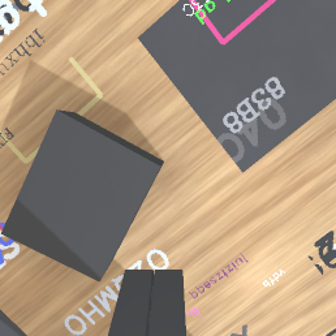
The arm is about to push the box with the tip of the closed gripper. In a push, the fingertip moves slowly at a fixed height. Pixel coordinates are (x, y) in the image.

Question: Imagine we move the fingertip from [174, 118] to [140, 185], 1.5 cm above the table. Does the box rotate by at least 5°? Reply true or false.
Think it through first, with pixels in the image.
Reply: In the image, it goes mostly down.
The center of mass is at [87, 195].
The push's line passes right of the center of mass.
Pushing down, right of the center of mass, turns it clockwise.
Answer: true
